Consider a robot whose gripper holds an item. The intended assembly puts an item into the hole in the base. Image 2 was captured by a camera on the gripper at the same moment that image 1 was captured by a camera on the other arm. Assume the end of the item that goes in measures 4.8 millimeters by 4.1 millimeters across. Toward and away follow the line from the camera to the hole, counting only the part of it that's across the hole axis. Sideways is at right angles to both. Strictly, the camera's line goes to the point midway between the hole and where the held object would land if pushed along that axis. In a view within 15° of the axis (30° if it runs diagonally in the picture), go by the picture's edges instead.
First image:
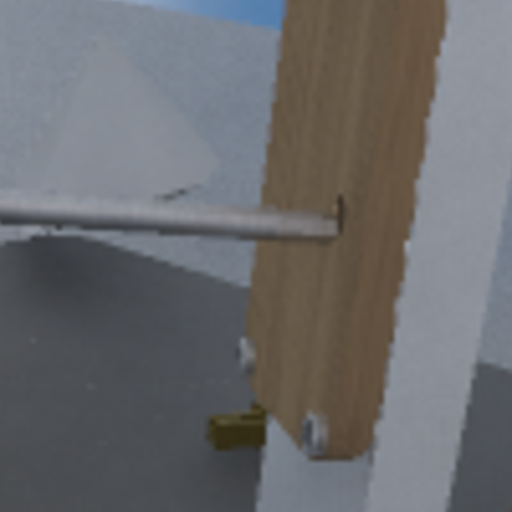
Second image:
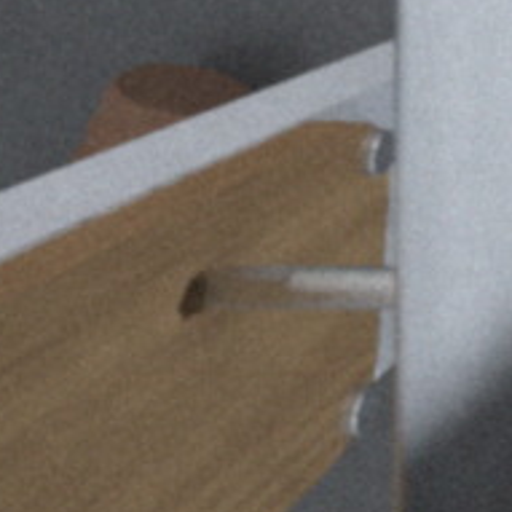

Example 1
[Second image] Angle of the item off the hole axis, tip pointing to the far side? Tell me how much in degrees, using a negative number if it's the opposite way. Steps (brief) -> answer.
If it were straight, the item would be seen about 59° from end-on
It's seen about 53° from end-on
Its tail end leans 59 - 53 = 6° to the near side, so its tip points to the far side
=> +6

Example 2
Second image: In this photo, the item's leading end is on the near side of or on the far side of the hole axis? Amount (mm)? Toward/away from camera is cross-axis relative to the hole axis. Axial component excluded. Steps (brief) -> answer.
The second image: tip at [217, 287], hole at [199, 295]
The first image: tip at [333, 229], hole at [338, 215]
Let g be the gap along the axis, d the offset away from the second image's camera, and s the offset downward in the second image
s ≈ -0.9 mm
In the second image it looks 1.4 mm out along the axis: 0.85 g + 0.53 d = 1.4
In the first image it looks 2.0 mm across the axis (down is positive): 0.77 d - 0.64 s = 2.0
Solving: g = 0.5 mm, d = 1.8 mm
=> 1.8 mm to the far side

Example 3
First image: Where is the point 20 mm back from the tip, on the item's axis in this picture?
[208, 220]

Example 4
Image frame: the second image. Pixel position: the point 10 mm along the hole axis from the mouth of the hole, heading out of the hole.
[289, 298]

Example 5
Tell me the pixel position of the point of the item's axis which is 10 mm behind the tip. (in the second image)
[302, 287]

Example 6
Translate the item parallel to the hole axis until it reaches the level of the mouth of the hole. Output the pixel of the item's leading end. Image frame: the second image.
[212, 286]

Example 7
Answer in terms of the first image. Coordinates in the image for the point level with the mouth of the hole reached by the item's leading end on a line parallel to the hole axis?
[336, 229]

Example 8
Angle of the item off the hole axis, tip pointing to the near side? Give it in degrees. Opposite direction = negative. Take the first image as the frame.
-5
